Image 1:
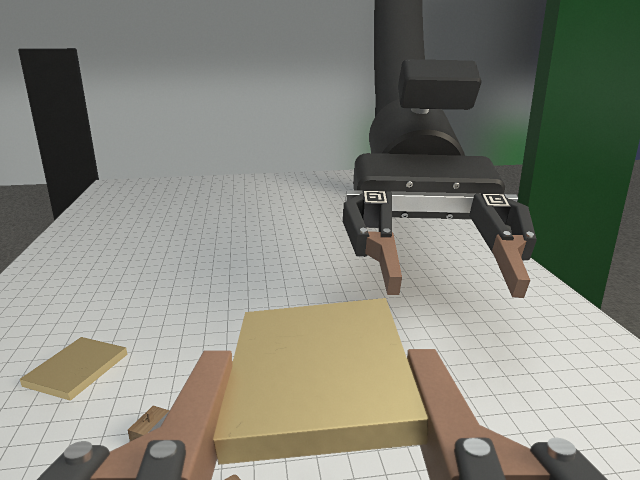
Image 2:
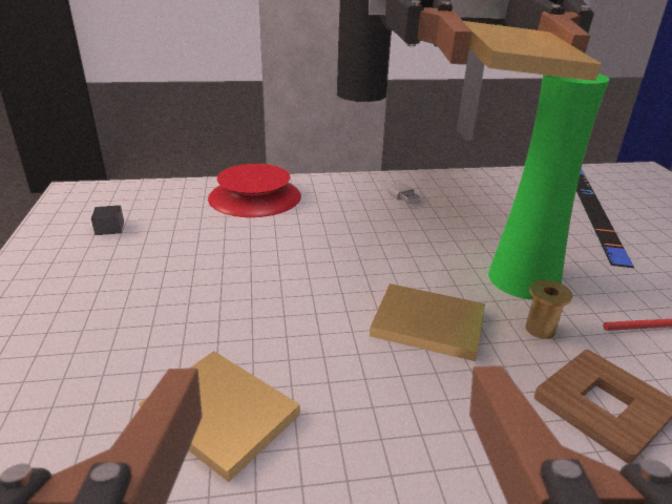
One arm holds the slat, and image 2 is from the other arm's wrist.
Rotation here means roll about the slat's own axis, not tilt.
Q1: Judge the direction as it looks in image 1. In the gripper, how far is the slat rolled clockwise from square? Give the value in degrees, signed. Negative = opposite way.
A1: -5

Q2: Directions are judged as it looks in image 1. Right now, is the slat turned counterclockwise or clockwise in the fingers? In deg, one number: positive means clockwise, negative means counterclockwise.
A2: -5

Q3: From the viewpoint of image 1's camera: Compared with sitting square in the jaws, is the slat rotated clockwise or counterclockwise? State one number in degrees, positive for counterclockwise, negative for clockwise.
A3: 5
